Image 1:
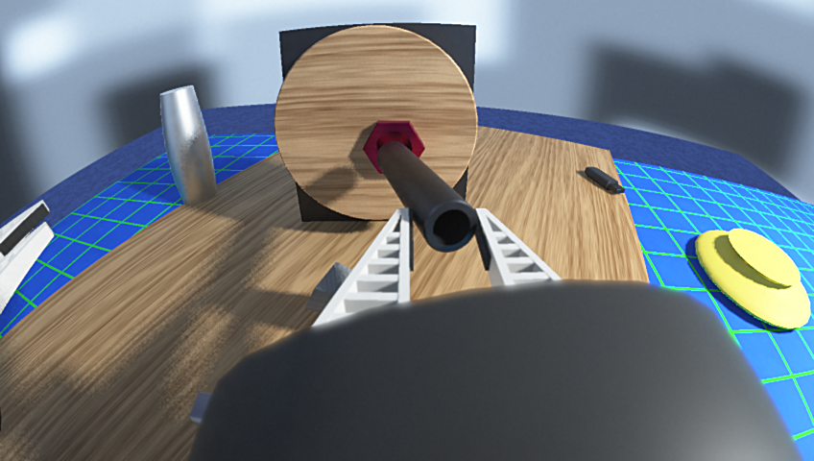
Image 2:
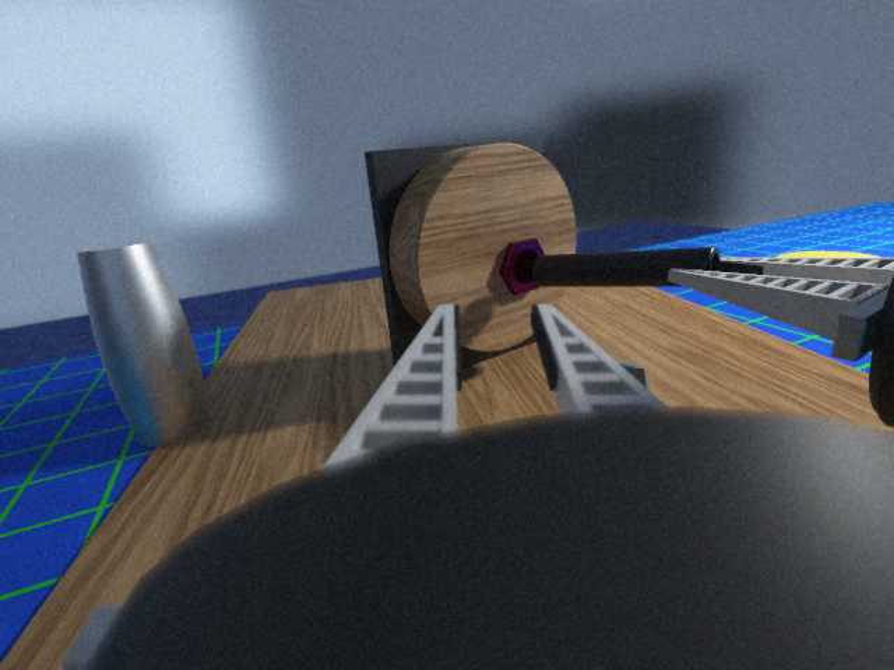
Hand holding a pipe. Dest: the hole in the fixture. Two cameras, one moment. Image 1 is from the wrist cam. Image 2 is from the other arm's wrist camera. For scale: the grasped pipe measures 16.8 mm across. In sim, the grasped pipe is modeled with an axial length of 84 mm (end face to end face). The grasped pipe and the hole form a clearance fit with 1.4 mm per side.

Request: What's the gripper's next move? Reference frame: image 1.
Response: Tilt the pipe's rear end 13 degrees left and 8 degrees farther from the camera, pivoting on its tip. Then guide it straight in.
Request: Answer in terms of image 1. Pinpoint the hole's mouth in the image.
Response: [393, 149]
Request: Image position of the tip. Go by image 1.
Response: [393, 157]
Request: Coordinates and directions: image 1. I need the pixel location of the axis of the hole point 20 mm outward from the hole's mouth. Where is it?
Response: [392, 162]
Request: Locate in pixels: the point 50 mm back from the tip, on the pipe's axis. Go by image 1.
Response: [419, 189]
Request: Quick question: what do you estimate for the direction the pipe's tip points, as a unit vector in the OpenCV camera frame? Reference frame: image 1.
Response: [-0.24, -0.43, 0.87]
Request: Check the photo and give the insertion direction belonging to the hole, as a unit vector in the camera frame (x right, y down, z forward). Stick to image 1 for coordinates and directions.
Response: [0.00, -0.53, 0.85]
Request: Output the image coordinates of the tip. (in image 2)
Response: [541, 271]
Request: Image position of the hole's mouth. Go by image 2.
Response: [527, 267]
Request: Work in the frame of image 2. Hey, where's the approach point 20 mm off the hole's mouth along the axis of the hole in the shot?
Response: [553, 271]
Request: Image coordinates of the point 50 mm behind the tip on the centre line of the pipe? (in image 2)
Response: [633, 268]
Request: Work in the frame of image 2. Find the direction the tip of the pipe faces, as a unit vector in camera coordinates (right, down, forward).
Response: [-0.72, -0.07, 0.69]
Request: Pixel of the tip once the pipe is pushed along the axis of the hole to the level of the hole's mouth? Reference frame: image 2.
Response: [527, 268]
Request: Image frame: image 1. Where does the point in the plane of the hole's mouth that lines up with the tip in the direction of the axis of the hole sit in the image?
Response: [393, 150]
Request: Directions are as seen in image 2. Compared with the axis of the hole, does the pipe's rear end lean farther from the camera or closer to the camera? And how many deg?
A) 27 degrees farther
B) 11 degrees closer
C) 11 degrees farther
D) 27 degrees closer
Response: C
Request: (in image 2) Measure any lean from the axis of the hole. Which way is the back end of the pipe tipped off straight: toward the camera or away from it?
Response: The back end is tipped away from the camera.
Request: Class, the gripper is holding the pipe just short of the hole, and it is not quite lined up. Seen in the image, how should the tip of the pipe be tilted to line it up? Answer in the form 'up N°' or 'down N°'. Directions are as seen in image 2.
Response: up 10°
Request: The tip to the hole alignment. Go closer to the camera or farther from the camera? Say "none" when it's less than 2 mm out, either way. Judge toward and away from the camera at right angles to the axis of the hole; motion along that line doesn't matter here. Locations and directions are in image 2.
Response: none
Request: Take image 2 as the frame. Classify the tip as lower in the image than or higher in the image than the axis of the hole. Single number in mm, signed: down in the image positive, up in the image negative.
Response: 0.7
